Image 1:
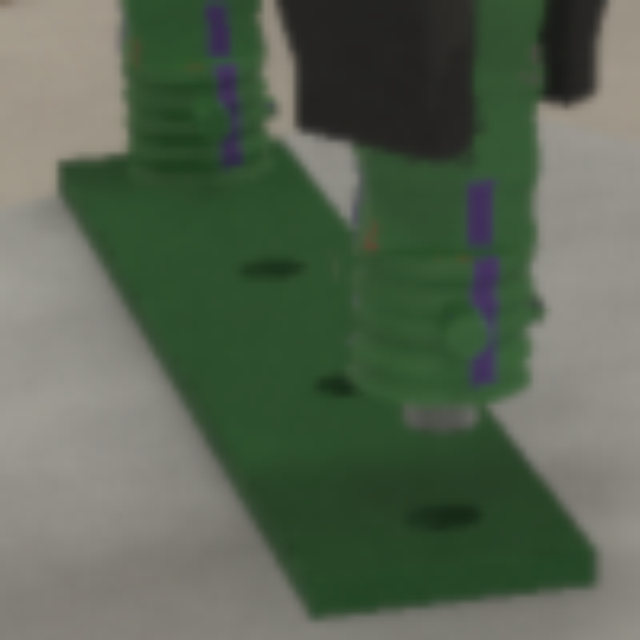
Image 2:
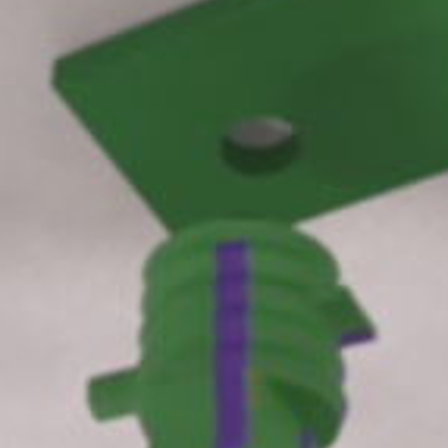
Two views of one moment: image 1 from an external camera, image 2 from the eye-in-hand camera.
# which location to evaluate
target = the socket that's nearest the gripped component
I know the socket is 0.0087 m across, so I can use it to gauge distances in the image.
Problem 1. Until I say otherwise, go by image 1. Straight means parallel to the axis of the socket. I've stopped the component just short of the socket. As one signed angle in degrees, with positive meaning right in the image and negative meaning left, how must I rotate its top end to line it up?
-4°

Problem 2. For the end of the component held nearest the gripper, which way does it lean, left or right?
right

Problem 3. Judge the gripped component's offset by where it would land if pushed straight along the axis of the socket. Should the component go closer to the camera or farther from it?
Farther

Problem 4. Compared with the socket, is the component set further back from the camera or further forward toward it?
Further forward

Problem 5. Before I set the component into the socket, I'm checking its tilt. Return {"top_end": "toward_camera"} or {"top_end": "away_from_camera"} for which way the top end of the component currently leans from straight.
{"top_end": "toward_camera"}

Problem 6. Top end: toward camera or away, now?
toward
